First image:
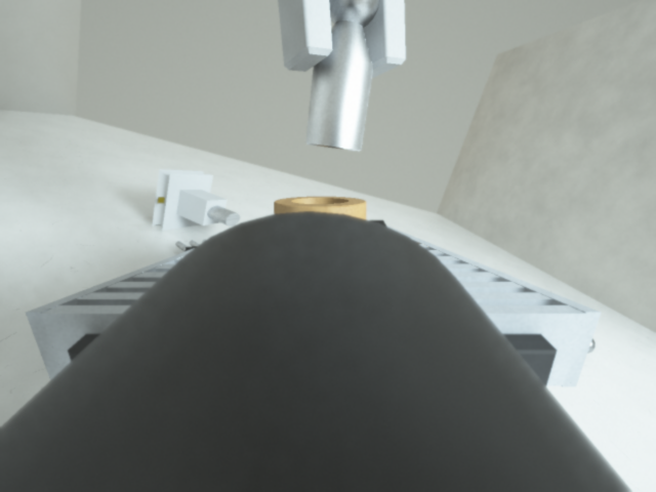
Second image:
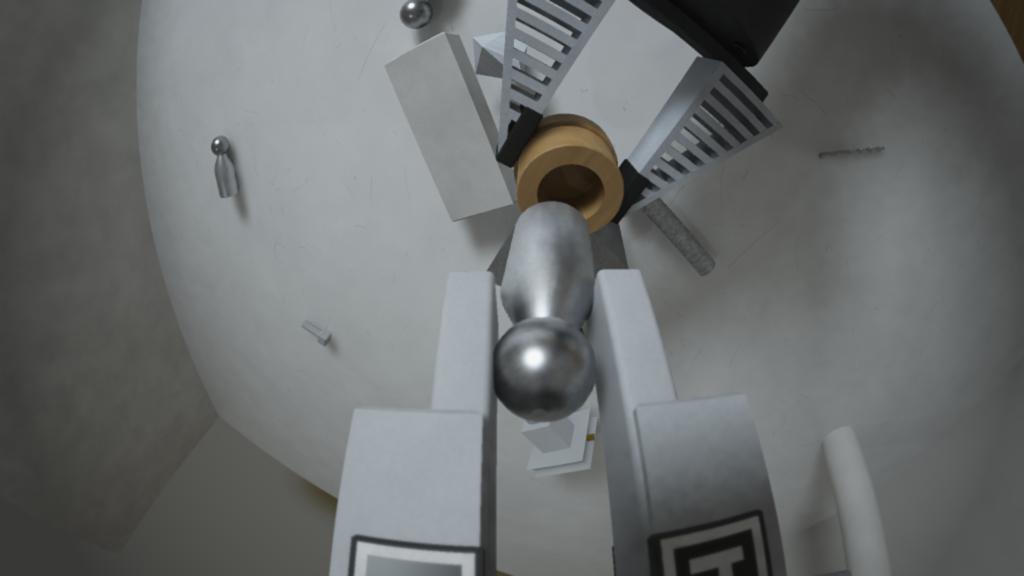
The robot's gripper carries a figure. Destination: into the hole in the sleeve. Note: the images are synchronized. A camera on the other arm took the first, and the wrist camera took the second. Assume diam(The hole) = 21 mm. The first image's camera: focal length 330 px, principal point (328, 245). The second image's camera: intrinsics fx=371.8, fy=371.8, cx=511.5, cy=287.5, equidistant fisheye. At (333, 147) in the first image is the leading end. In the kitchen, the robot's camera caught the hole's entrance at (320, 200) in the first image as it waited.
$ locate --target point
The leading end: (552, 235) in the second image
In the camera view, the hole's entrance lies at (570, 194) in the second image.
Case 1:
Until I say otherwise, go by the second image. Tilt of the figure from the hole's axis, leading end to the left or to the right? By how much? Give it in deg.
Right, 3°

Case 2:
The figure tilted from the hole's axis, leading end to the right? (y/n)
Yes

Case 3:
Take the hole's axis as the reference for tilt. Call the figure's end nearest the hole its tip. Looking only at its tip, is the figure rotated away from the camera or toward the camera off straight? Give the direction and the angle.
Away from the camera, 7°

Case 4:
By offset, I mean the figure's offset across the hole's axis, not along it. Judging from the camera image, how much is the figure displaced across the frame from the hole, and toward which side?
6.9 mm toward the left
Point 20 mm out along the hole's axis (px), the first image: (319, 143)
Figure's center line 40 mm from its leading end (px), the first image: (348, 21)
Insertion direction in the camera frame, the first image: [0.00, 0.97, 0.24]
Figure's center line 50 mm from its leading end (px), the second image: (542, 384)
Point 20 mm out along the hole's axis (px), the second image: (577, 232)
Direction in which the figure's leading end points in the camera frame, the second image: [0.12, -0.61, 0.79]
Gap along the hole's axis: 18.8 mm
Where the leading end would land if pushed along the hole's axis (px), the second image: (549, 199)
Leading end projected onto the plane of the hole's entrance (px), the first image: (333, 199)

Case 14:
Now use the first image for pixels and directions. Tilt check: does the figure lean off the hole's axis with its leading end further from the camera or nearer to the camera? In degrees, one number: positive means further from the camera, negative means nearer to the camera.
+4

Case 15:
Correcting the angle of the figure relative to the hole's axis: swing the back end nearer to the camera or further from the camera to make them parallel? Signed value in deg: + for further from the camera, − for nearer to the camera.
+4
